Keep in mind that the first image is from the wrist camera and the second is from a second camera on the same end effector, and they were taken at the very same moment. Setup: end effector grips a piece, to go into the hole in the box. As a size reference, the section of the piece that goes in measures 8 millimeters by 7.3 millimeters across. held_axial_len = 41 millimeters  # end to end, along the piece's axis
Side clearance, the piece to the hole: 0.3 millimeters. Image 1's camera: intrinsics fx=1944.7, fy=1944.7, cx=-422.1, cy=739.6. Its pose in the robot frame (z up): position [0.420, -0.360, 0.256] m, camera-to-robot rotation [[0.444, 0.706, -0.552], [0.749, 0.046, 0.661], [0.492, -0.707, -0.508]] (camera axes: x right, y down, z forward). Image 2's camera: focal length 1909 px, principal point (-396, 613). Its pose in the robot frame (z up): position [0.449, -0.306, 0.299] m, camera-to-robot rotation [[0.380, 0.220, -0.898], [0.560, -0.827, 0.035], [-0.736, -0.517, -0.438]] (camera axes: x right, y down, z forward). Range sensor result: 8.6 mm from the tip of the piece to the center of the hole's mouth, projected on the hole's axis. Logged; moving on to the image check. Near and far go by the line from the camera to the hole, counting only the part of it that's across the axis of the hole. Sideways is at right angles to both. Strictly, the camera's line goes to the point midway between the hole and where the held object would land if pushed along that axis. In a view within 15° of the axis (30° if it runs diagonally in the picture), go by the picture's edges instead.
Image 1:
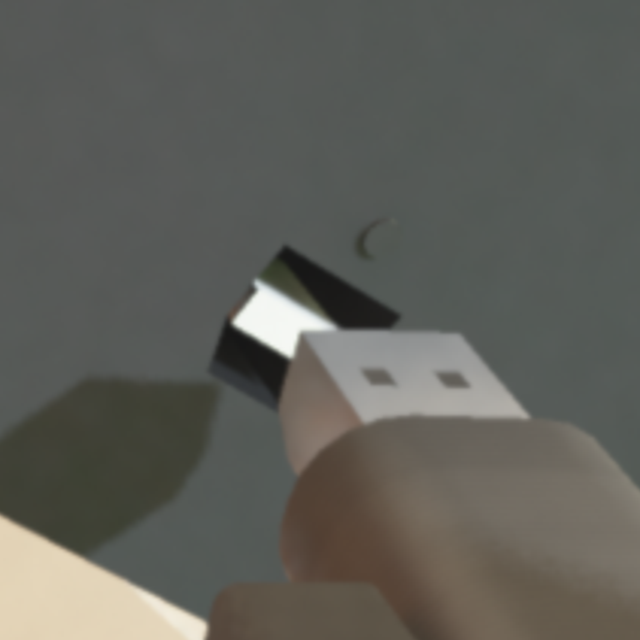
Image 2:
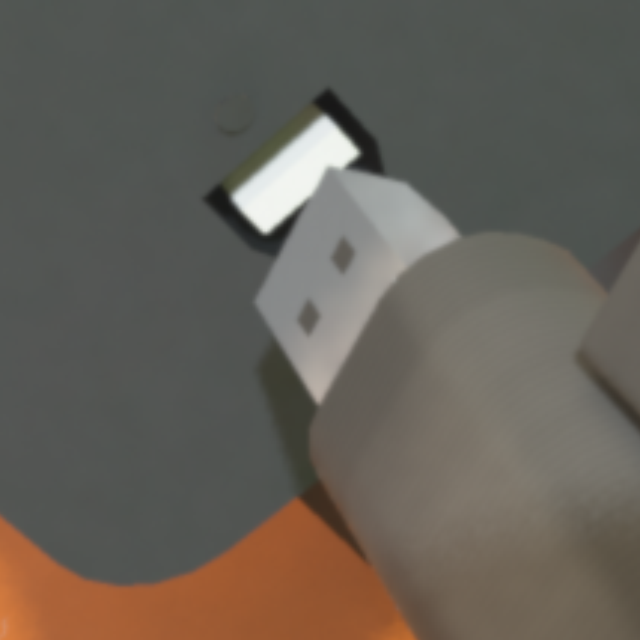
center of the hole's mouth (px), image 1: (295, 339)
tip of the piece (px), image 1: (358, 395)
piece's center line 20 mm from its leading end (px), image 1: (502, 602)
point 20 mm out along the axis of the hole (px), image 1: (433, 523)
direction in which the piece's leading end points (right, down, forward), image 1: [0.01, -0.59, 0.81]
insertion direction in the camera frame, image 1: [-0.03, -0.60, 0.80]
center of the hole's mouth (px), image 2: (305, 187)
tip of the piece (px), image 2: (351, 247)
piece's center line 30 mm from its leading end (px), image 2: (616, 607)
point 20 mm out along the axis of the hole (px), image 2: (457, 362)
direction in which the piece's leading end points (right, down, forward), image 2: [-0.04, -0.62, 0.78]
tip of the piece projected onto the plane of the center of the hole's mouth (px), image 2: (293, 179)
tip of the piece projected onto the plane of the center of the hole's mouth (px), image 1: (303, 324)

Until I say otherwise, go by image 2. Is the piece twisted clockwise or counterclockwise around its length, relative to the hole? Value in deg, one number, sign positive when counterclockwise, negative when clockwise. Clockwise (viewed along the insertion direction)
28.0

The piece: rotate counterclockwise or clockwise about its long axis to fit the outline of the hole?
clockwise

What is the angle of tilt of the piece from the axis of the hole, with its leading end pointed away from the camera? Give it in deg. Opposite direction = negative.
-0.7

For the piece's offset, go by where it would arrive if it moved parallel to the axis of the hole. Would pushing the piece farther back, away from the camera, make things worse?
No

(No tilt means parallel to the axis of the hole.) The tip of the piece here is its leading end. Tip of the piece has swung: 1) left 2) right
2

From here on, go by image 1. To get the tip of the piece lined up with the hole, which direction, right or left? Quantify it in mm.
left, 0.8 mm

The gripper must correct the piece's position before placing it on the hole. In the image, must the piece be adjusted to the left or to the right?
To the left
